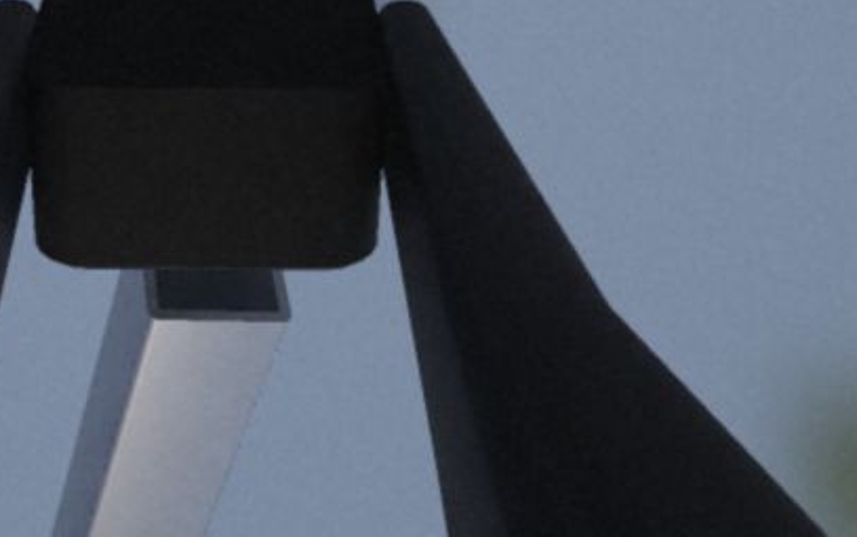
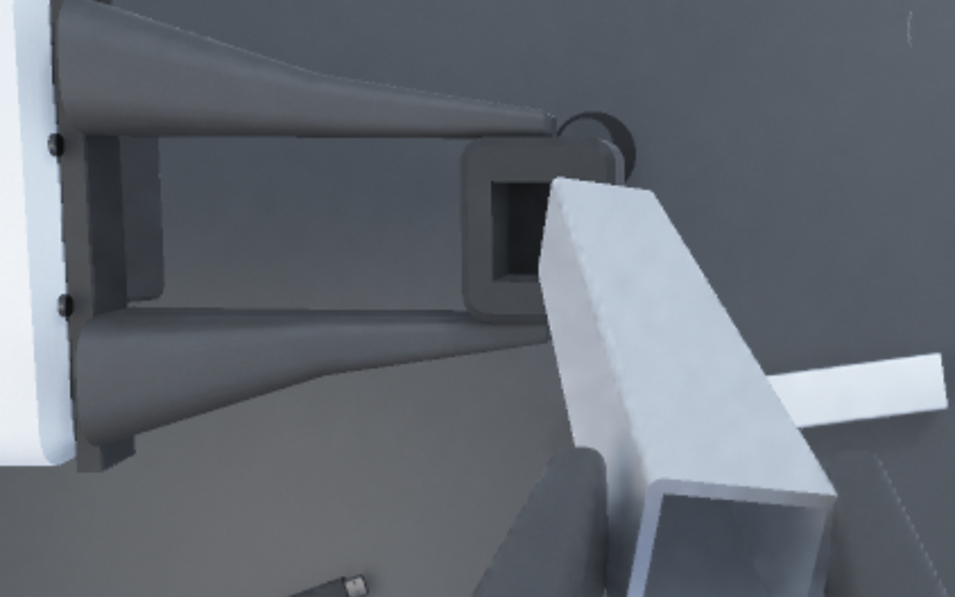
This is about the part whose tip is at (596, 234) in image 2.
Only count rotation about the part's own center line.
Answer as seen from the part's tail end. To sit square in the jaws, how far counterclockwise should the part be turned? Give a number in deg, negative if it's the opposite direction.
11
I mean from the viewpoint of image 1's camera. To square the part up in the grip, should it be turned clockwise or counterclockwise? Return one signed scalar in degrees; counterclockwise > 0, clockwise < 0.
-11
